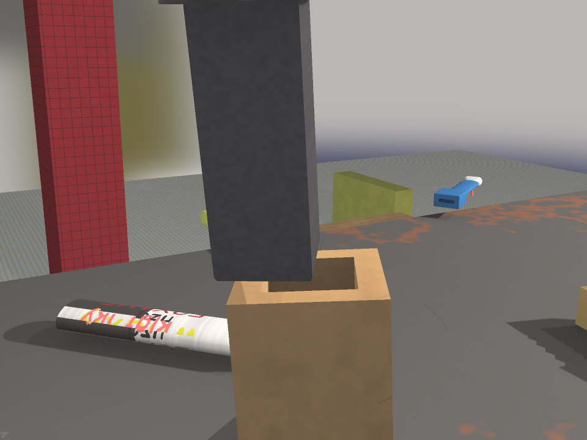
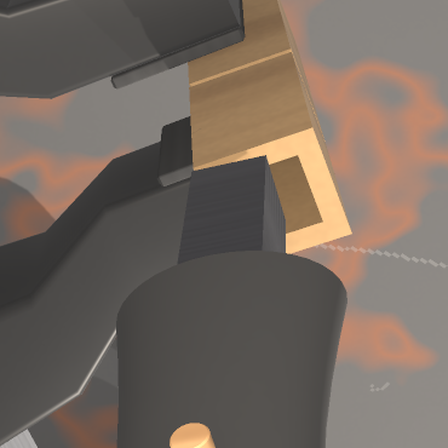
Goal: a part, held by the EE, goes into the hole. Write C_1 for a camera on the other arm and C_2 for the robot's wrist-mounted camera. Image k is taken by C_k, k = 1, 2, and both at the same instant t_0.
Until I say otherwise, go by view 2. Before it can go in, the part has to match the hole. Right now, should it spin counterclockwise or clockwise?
counterclockwise

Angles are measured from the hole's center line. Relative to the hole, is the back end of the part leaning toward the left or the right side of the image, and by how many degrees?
Toward the left side, 6 degrees

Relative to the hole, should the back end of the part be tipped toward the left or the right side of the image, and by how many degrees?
Toward the right side, 6 degrees

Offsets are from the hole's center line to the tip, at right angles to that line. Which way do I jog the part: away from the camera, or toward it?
away

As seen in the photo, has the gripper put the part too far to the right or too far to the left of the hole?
It has put it too far to the left.

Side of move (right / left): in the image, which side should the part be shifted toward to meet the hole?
Right
